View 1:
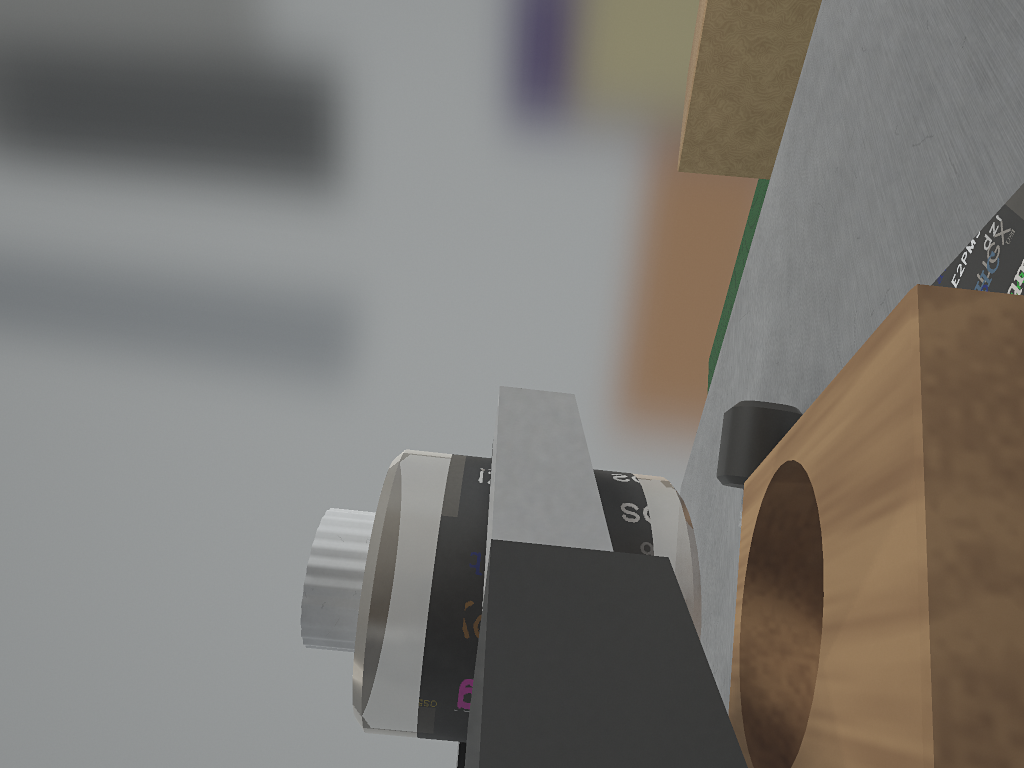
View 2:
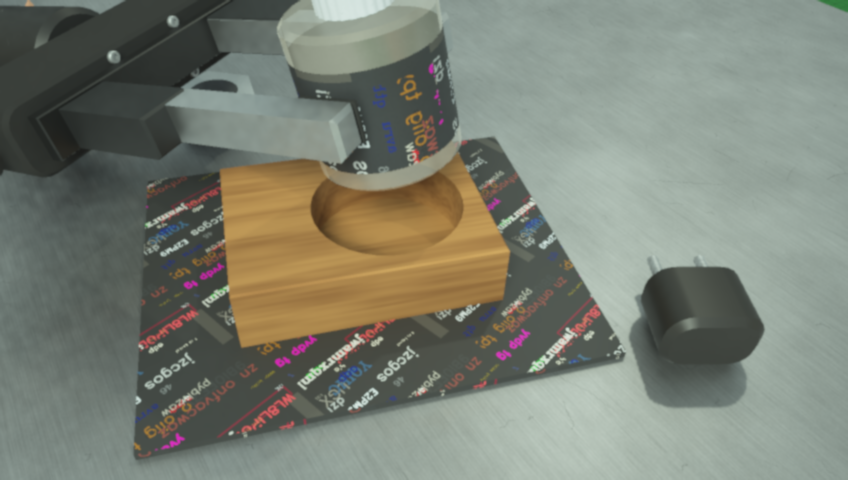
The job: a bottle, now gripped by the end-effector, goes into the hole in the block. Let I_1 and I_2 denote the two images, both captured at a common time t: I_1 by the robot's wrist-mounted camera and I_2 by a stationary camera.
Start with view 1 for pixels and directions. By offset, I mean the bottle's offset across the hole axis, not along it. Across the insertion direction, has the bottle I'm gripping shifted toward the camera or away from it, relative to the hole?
It has shifted away from the camera.
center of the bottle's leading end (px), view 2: [391, 152]
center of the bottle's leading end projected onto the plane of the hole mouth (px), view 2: [392, 197]
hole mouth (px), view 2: [387, 203]
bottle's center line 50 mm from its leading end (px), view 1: [415, 585]
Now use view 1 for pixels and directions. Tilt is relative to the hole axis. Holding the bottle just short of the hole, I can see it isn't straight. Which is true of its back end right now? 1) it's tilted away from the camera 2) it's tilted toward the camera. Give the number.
2
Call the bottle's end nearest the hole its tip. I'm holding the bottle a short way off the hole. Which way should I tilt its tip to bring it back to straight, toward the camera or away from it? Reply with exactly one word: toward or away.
toward
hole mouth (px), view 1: [773, 611]
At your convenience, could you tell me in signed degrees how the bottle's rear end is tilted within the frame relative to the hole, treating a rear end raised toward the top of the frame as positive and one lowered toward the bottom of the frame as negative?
-5°
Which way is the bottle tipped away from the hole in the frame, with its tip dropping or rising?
rising
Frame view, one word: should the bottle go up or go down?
up
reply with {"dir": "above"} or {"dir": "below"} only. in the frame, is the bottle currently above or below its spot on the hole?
{"dir": "below"}
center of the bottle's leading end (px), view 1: [659, 609]
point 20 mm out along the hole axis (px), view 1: [670, 591]
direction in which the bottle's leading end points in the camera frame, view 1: [0.99, 0.11, 0.04]
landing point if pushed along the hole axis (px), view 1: [769, 630]
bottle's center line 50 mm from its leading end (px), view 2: [360, 24]
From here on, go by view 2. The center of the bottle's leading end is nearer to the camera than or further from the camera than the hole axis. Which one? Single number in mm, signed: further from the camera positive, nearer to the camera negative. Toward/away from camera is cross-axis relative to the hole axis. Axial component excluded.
4
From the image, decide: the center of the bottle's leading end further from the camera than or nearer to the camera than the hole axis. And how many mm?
further, 4 mm
